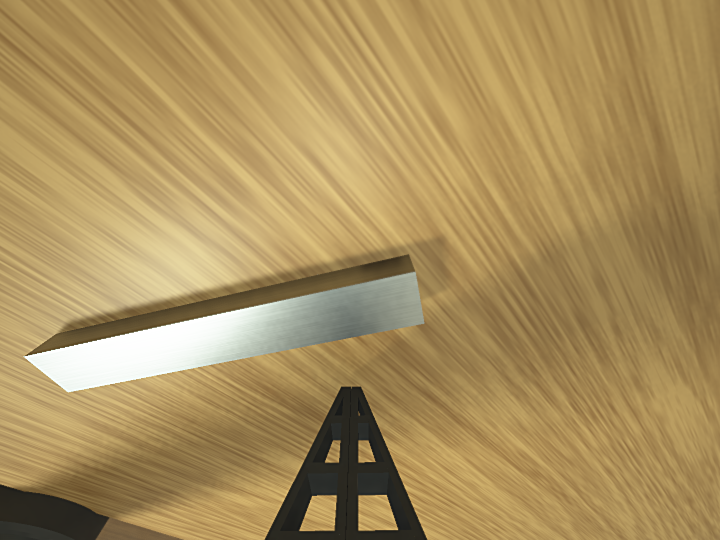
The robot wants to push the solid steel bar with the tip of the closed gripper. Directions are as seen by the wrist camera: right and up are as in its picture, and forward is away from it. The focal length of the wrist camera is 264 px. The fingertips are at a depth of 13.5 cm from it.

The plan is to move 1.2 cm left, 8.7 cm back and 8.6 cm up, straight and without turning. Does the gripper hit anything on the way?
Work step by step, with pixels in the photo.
Path of the gripper's tip: [351, 392] to [271, 137]
Height above the table: 0.6 cm to 3.9 cm
Nothing is in the way.
Answer: No.
